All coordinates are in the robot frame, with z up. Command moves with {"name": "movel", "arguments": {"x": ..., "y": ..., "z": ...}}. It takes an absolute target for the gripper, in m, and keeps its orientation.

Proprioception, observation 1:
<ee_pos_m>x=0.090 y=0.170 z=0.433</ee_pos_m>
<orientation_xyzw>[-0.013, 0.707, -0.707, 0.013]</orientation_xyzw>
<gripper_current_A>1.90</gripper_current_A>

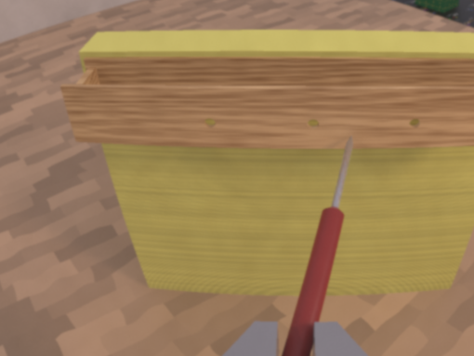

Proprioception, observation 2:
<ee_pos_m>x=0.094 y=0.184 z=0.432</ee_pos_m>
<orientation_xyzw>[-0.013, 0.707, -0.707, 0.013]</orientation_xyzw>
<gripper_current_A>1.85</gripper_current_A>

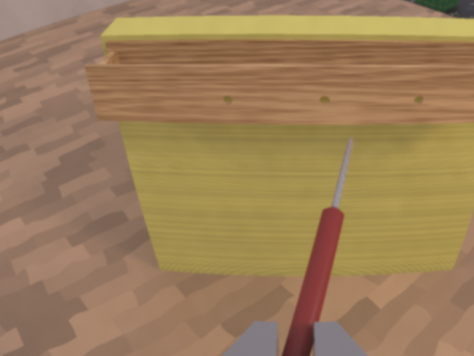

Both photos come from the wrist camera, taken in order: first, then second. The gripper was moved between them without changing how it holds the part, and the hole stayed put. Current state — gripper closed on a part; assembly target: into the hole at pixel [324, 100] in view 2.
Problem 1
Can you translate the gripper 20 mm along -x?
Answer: {"name": "movel", "arguments": {"x": 0.074, "y": 0.184, "z": 0.432}}

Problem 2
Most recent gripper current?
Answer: 1.85 A
